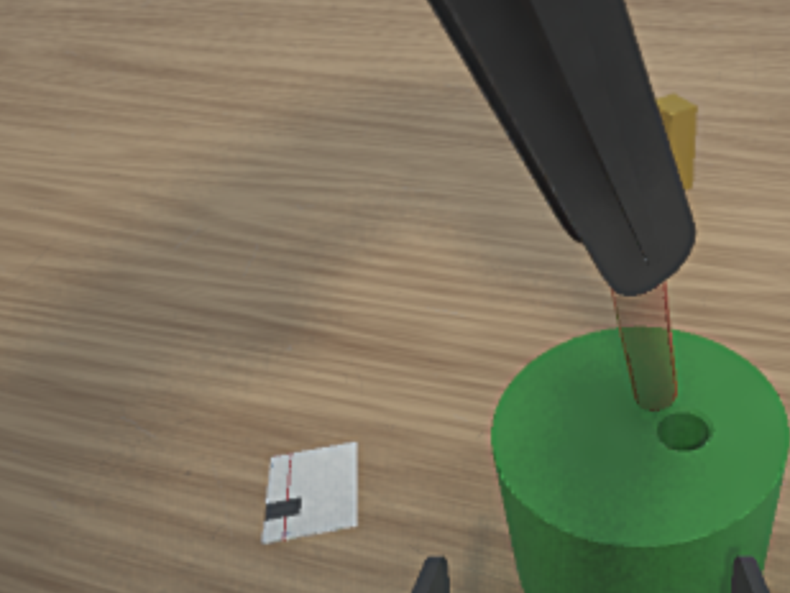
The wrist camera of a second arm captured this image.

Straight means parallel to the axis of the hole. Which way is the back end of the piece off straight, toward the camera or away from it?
Toward the camera, by 18°.
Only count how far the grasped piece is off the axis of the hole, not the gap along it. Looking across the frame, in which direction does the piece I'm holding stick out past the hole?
To the left.
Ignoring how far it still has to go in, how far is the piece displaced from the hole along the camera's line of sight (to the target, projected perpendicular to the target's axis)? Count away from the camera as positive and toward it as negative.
+9.1 mm
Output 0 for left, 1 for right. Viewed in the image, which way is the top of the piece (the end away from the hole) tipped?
0
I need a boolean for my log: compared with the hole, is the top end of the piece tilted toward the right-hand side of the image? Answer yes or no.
no
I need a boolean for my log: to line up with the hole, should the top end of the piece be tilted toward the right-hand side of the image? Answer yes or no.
yes
